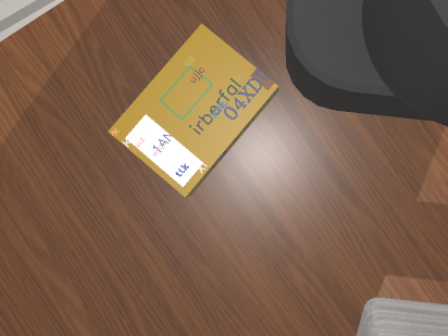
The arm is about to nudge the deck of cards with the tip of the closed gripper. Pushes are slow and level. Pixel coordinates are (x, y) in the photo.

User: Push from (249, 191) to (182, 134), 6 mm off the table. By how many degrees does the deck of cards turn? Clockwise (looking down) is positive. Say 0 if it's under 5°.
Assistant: 32
